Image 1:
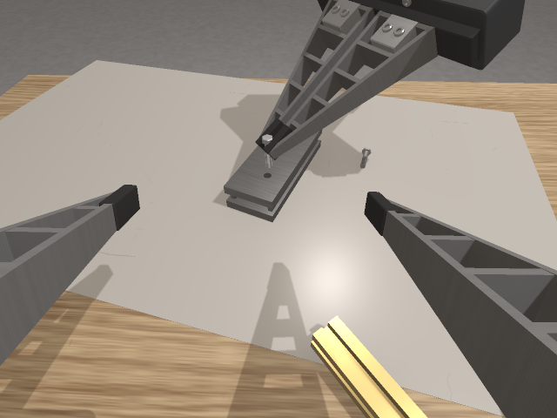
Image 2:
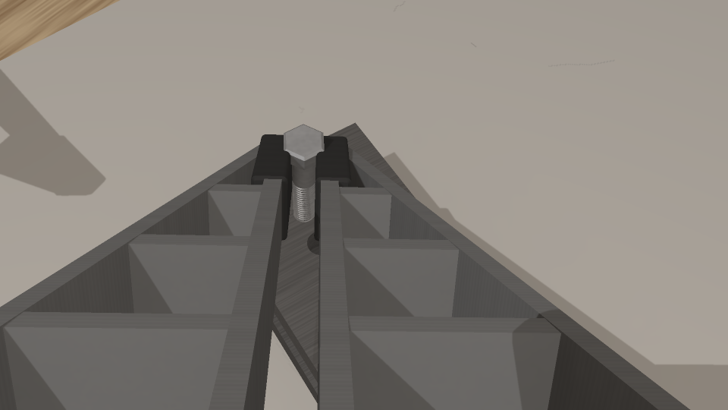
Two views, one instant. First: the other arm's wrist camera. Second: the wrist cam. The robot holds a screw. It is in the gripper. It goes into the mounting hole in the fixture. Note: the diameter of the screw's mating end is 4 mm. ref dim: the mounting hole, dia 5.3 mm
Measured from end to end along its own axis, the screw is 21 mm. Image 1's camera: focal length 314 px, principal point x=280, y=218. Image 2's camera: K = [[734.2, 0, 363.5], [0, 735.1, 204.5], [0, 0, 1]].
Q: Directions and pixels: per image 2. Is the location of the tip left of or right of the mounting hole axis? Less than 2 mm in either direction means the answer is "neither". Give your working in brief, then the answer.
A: Tip at x=304, y=213, mounting hole at x=321, y=242
Gap along the axis ≈ 10.0 mm
Pushed straight in, it lands at x=305, y=241
Its miss has a component of 15.5 px left
Scale that way ≈ 5.27 px/mm
Offset = 15.5 / 5.27 = 2.9 mm
So: left
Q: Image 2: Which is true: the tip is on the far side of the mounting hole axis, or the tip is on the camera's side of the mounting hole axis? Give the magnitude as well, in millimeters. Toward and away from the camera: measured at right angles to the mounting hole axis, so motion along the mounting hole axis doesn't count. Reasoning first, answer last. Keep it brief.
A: Image 2: tip at x=304, y=213, mounting hole at x=321, y=242
Image 1: tip at x=268, y=166, mounting hole at x=267, y=175
Let g be the gap along the axis, d the offset away from image 2's camera, and s the offset to the right in image 2
s ≈ -2.9 mm
In image 2 it looks 5.3 mm out along the axis: 0.49 g + 0.87 d + 0.02 s = 5.3
In image 1 it looks 5.8 mm out along the axis: 0.76 g - 0.35 d + 0.55 s = 5.8
Solving: g = 10.0 mm, d = 0.5 mm
So: far side, 0.5 mm
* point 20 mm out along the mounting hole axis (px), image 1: x=266, y=150
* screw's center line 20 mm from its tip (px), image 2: x=303, y=145
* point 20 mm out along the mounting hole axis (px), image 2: x=320, y=183
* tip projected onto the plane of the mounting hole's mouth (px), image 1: x=269, y=178
